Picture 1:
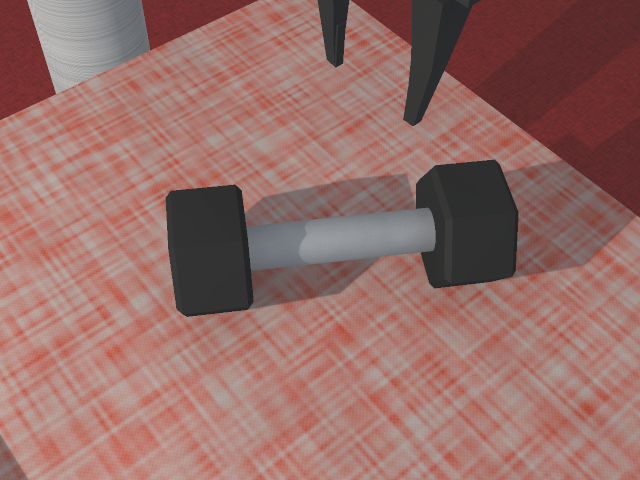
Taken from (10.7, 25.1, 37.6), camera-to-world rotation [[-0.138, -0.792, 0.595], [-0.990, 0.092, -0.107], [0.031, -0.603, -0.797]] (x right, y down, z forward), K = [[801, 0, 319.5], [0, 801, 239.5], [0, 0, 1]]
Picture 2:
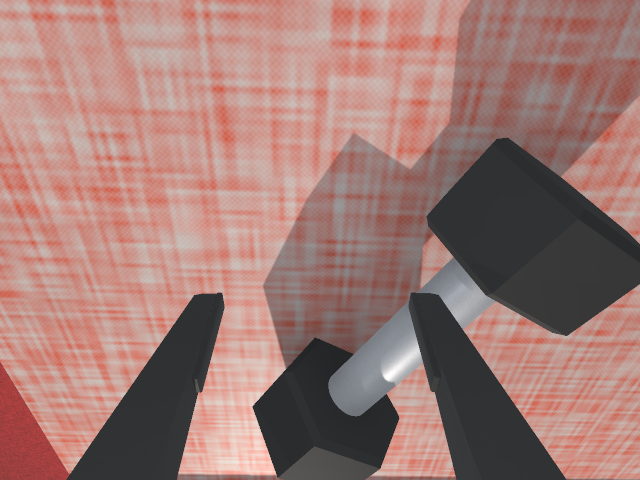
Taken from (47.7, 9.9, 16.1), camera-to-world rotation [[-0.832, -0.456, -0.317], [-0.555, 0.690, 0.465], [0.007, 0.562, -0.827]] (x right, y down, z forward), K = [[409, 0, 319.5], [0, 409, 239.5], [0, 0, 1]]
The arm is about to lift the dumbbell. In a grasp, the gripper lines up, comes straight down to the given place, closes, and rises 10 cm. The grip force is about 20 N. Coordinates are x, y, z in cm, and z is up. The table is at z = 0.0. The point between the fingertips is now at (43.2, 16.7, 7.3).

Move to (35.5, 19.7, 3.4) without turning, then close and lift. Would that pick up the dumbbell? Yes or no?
No

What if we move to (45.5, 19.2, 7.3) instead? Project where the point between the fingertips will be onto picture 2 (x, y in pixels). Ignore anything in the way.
(209, 320)

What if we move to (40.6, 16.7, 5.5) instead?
(380, 295)
